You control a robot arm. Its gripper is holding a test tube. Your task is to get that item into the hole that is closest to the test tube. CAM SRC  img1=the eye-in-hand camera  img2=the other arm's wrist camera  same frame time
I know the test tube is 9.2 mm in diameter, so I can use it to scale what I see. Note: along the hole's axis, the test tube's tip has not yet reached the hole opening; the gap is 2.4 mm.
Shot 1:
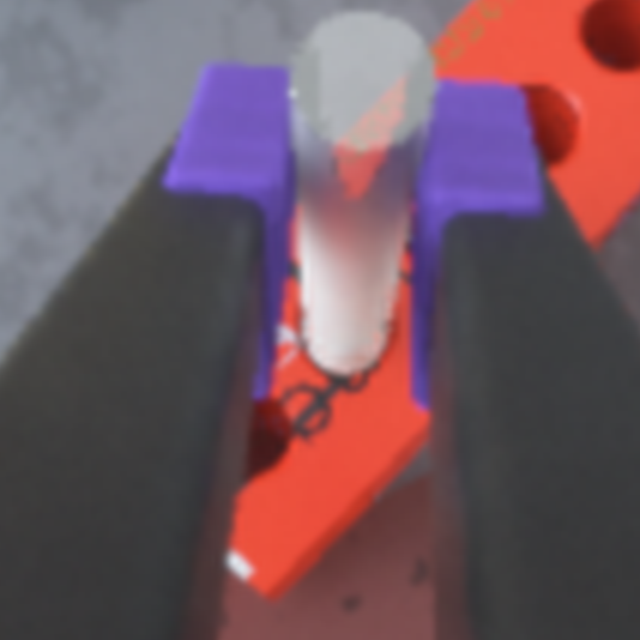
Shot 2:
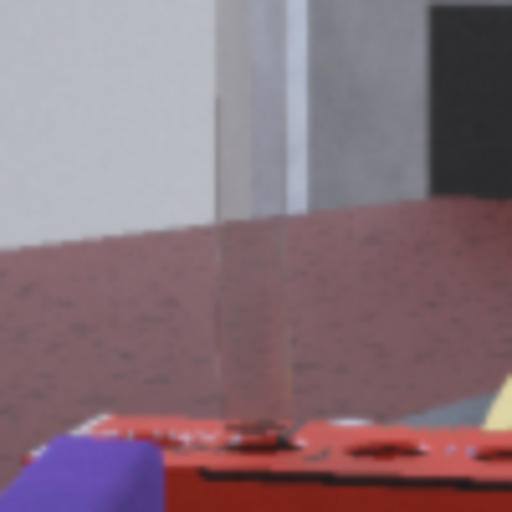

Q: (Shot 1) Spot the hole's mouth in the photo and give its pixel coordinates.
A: (344,326)

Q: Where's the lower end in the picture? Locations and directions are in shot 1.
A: (345,334)

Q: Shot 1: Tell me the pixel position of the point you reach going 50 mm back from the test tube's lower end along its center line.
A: (352,233)

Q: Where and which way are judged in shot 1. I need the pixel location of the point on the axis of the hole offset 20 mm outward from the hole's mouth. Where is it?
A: (347,292)

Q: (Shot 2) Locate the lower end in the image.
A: (255,428)

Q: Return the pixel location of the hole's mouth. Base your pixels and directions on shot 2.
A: (264,445)

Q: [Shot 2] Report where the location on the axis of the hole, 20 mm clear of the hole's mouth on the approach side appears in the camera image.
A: (261,293)

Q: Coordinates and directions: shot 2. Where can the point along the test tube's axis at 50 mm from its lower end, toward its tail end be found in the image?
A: (249,42)

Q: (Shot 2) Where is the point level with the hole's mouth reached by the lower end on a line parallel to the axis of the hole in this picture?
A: (255,446)

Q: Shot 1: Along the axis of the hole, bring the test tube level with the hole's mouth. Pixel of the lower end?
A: (345,338)

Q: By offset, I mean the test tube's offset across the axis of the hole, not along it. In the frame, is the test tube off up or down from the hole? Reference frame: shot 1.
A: down

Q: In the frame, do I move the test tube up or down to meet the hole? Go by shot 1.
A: up

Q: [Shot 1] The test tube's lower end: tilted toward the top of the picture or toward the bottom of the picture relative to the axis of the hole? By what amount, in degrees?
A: 0°

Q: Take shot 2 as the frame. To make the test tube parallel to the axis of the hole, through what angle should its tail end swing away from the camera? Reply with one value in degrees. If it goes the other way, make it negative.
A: 0
